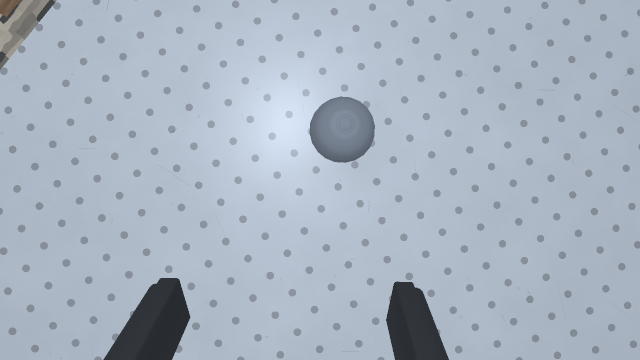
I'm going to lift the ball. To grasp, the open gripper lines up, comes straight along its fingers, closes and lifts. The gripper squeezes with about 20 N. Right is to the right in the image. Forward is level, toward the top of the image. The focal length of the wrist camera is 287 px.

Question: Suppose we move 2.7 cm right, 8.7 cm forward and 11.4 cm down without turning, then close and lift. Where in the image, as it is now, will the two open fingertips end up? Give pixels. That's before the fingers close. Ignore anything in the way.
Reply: [284, 133] and [385, 136]

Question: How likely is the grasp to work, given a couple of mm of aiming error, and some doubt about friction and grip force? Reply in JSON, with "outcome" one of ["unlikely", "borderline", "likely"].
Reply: {"outcome": "likely"}

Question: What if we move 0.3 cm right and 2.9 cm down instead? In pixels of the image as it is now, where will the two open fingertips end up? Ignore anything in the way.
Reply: [217, 275] and [379, 278]

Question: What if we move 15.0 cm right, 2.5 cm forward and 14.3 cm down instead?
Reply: [423, 207] and [513, 209]

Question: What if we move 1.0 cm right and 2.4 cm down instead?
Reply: [228, 278] and [396, 280]

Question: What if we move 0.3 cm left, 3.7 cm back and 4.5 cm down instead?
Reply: [216, 334] and [363, 336]

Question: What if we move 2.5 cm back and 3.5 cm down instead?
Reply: [215, 321] and [372, 323]

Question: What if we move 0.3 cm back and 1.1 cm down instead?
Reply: [196, 295] and [383, 297]

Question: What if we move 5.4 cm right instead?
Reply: [319, 297] and [520, 300]
